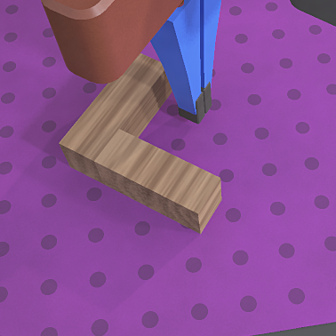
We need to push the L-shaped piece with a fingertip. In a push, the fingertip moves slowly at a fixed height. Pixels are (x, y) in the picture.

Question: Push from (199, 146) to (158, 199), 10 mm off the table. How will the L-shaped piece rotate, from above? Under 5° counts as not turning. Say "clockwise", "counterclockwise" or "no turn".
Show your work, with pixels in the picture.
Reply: In the picture, it goes mostly down.
The center of mass is at (137, 145).
The push's line passes right of the center of mass.
Pushing down, right of the center of mass, turns it clockwise.
Answer: clockwise
